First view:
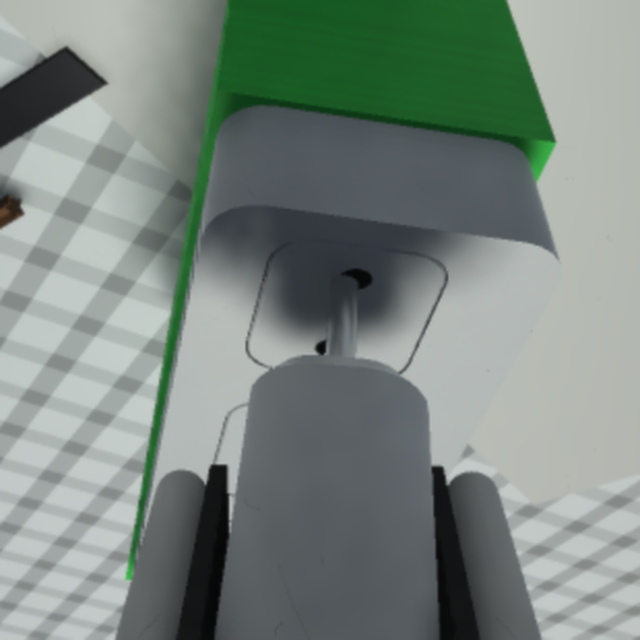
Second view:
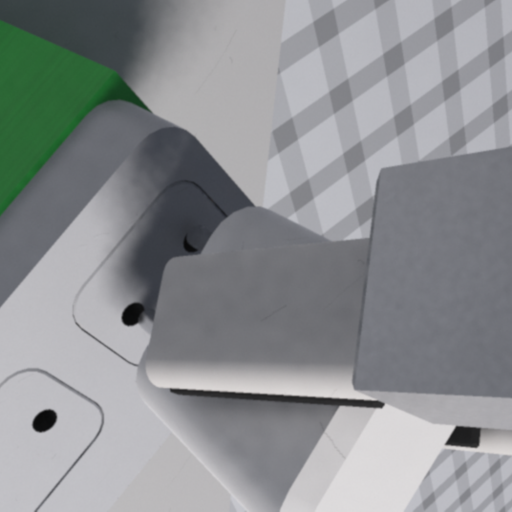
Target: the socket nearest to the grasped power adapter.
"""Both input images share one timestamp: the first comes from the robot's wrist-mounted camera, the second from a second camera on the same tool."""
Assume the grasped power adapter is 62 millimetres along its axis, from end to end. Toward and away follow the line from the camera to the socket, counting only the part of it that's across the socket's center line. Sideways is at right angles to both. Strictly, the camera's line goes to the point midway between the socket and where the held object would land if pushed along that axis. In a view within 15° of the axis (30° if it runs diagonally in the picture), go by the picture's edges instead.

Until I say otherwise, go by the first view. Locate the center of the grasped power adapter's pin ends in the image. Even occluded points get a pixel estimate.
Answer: (344, 319)
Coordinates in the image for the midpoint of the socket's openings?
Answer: (342, 315)
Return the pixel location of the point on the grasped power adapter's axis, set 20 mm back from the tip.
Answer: (337, 456)
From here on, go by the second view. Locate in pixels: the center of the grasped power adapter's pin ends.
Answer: (170, 276)
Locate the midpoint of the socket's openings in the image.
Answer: (163, 277)
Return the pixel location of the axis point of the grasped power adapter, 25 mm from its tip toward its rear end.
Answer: (242, 329)
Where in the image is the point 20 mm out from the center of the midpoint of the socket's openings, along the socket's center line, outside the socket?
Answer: (222, 322)
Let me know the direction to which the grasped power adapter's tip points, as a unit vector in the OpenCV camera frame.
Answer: [-0.51, -0.35, 0.79]
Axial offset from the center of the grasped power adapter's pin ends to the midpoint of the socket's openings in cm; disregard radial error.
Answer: 0.14 cm
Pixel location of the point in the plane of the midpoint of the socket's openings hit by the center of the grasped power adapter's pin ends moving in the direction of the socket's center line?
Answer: (167, 273)
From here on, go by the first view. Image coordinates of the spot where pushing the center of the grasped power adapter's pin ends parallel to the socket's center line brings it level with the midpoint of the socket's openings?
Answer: (343, 311)
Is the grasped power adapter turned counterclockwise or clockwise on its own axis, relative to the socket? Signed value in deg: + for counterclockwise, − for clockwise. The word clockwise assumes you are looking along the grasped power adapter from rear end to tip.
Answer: 12
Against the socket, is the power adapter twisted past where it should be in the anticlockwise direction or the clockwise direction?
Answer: anticlockwise
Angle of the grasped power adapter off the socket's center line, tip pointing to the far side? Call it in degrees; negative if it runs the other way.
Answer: 1
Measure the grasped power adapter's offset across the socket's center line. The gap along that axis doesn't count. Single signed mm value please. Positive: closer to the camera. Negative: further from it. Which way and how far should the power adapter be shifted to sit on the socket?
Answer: -1.0
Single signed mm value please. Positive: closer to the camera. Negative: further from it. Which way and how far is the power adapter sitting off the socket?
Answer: 1.0
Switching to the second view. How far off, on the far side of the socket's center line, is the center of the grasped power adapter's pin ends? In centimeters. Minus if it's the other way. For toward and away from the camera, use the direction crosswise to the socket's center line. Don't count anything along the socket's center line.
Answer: 0.00
